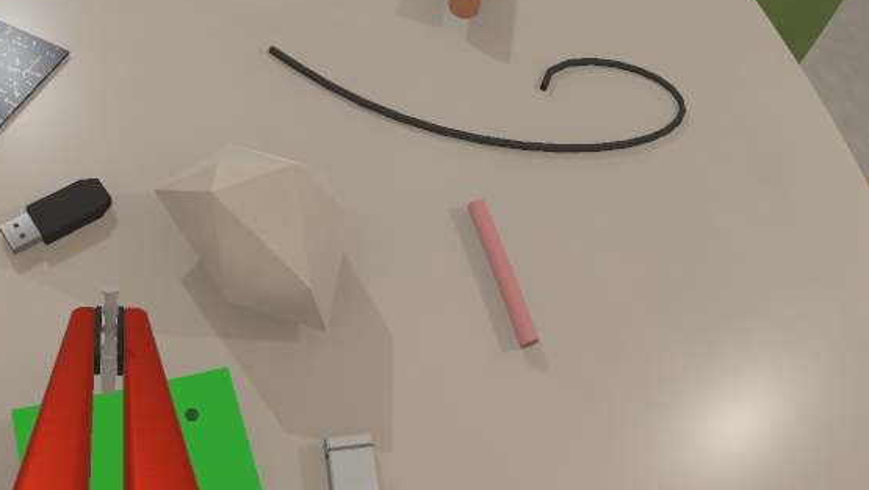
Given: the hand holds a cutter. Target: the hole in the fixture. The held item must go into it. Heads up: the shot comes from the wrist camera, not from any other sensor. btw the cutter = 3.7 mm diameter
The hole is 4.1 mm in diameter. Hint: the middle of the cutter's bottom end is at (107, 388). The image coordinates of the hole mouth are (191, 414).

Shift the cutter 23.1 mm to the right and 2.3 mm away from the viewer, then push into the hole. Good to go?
No. Swing the cutter's back end 3° to the left, pivoting on its lower end. Then make that move, and push it straight in.

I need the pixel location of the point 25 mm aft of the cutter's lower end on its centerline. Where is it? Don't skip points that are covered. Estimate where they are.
(108, 350)

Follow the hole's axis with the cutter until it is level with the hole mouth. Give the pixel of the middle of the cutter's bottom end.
(113, 422)
